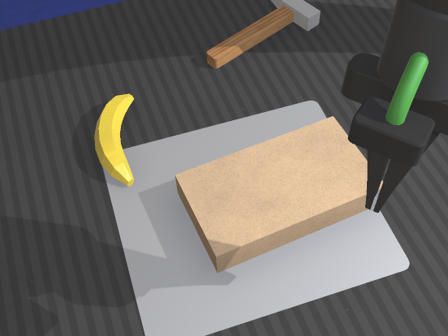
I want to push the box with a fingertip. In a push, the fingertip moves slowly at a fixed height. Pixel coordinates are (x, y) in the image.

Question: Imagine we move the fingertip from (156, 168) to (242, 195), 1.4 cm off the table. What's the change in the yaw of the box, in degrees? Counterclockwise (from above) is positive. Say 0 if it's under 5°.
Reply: 20

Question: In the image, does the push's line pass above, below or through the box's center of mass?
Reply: Below it

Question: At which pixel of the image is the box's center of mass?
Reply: (278, 189)

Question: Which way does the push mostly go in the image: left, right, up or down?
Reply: right
